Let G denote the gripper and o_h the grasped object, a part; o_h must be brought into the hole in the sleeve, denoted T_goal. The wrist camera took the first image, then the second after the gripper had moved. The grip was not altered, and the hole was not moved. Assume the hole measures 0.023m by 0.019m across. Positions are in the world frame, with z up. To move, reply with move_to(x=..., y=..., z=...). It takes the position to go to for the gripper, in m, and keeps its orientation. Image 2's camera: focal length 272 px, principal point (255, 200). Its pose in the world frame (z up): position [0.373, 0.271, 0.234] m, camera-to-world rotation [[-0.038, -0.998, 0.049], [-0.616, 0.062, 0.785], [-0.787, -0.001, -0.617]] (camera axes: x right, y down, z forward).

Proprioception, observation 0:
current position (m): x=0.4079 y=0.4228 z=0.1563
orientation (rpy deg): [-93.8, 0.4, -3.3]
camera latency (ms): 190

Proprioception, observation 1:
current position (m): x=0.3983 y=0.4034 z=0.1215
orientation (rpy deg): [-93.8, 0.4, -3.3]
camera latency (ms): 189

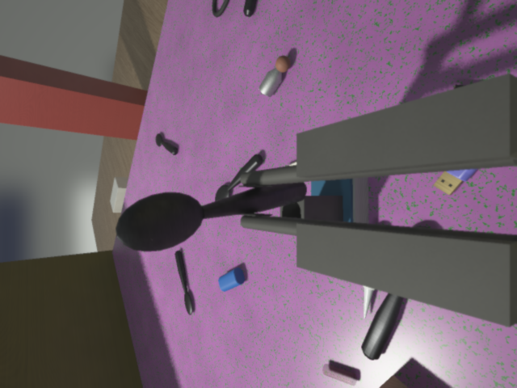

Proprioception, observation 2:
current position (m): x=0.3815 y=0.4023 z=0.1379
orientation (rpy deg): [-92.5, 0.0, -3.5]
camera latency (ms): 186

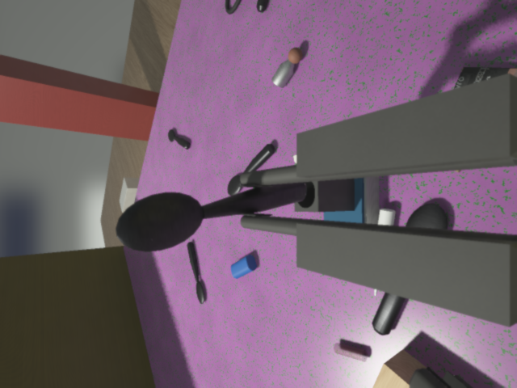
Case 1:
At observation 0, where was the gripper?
x=0.4079 y=0.4228 z=0.1563

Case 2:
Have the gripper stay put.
move_to(x=0.3815, y=0.4023, z=0.1379)

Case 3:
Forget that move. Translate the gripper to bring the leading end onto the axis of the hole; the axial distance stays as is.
move_to(x=0.3801, y=0.4179, z=0.1379)
